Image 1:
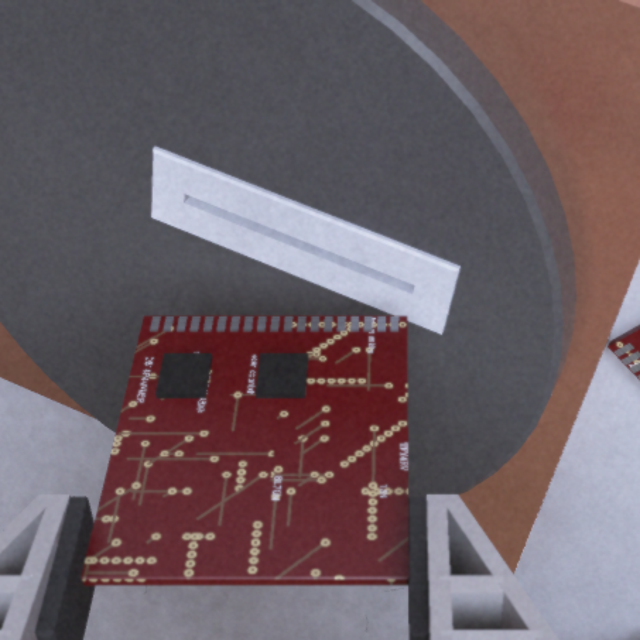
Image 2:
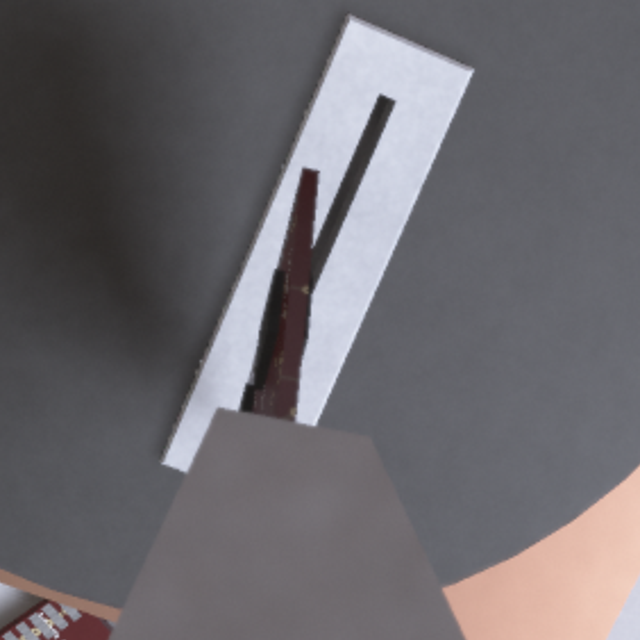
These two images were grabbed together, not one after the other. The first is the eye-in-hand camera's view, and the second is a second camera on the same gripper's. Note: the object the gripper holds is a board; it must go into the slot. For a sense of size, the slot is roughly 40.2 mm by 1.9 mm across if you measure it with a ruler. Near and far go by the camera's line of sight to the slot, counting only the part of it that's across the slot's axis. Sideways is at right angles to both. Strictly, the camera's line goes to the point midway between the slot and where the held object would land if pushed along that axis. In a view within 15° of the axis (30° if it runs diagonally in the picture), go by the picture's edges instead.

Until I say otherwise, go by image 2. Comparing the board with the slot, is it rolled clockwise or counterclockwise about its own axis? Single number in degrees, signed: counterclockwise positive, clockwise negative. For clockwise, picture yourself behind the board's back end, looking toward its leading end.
10
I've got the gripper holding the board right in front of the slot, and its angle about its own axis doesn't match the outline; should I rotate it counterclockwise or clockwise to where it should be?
Rotate it 10° clockwise.
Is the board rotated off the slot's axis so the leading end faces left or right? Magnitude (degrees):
5 degrees right
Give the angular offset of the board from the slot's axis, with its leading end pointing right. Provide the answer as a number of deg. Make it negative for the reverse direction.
5
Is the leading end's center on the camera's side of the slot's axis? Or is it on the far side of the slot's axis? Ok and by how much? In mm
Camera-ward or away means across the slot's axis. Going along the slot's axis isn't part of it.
2 mm to the far side
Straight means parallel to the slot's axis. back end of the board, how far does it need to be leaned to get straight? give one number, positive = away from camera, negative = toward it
-21°
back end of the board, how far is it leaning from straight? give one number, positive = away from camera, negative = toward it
+21°
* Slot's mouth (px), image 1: (297,243)
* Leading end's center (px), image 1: (276,318)
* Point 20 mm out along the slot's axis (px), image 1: (239,318)
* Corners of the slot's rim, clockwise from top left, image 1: (184,193), (414,285), (412,294), (183,203)
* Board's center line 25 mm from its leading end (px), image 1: (262,434)
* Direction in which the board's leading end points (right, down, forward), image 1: [0.00, -0.67, 0.74]
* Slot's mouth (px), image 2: (312,272)
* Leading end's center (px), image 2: (269,330)
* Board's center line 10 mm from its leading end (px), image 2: (261,397)
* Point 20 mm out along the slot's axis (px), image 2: (316,333)
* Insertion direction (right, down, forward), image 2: [-0.09, -0.36, 0.93]
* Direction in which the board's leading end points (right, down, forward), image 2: [0.00, -0.67, 0.74]
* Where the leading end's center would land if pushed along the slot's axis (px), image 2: (269,288)
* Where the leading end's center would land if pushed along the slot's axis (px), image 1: (313,267)
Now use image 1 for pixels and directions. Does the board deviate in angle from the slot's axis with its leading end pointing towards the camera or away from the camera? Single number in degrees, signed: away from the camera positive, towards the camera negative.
12
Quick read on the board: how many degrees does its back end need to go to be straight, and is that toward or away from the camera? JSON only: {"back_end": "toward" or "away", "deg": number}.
{"back_end": "away", "deg": 12}
